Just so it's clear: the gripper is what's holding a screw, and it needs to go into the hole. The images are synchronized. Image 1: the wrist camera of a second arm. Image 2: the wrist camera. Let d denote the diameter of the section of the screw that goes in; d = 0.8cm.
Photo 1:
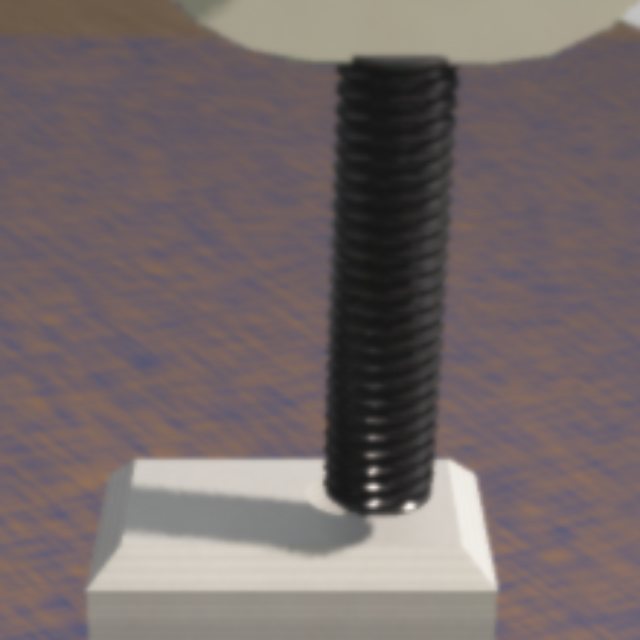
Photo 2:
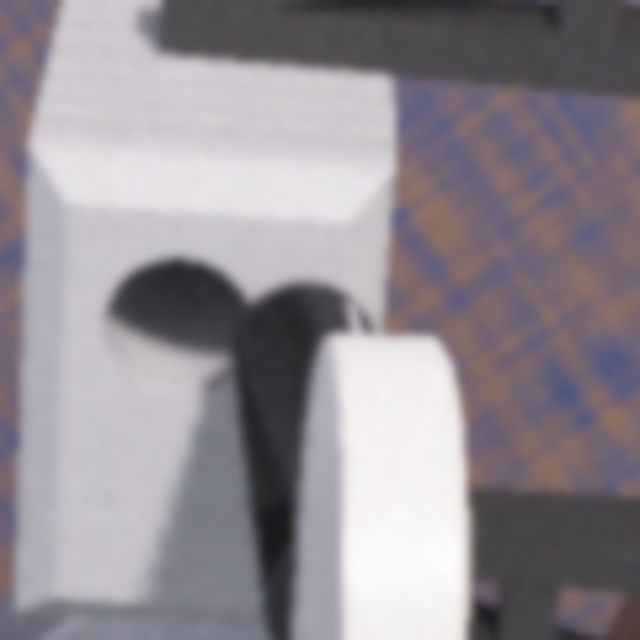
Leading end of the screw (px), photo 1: [378, 491]
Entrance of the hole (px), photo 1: [361, 493]
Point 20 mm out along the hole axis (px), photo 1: [366, 231]
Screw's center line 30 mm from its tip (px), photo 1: [397, 70]
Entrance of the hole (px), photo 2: [179, 327]
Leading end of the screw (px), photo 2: [303, 344]
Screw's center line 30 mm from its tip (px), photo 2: [343, 593]
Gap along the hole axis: 3 mm
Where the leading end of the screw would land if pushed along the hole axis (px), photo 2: [304, 320]
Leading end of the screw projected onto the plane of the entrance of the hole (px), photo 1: [377, 532]

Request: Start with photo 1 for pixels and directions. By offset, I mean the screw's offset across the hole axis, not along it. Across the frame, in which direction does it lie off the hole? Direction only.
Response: right

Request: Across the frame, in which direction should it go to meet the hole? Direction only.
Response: left

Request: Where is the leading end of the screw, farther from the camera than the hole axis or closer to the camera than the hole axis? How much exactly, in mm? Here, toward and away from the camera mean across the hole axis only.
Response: Closer, 7 mm

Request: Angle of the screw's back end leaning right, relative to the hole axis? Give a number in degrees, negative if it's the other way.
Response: 1

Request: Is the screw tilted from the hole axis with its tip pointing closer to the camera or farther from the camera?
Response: Farther

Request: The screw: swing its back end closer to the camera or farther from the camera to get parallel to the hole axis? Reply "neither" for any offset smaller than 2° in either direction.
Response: Farther

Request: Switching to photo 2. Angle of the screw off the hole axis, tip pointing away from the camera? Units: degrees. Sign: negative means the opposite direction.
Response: 1

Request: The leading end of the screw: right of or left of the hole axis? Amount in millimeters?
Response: Right, 7 mm

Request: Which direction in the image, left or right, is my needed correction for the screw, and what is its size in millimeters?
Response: Left, 7 mm
